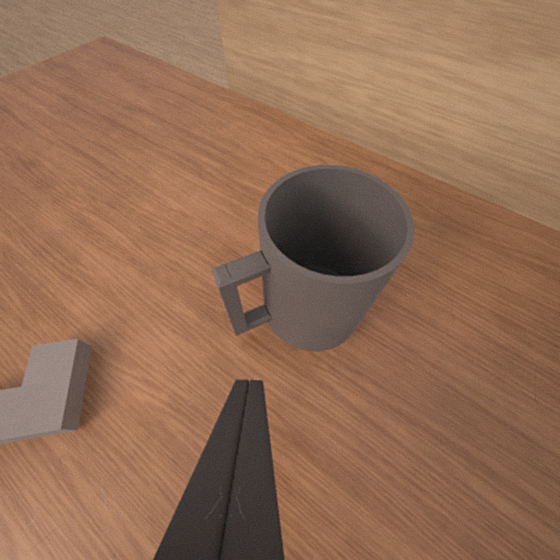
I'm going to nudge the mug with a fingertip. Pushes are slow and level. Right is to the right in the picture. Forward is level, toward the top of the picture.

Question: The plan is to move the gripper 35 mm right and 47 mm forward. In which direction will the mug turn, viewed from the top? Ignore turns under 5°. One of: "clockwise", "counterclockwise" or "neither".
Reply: counterclockwise

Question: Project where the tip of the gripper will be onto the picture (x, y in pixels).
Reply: (314, 300)

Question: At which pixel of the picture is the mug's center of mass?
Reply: (311, 279)

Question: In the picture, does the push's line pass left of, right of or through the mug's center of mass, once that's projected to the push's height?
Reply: Right of it
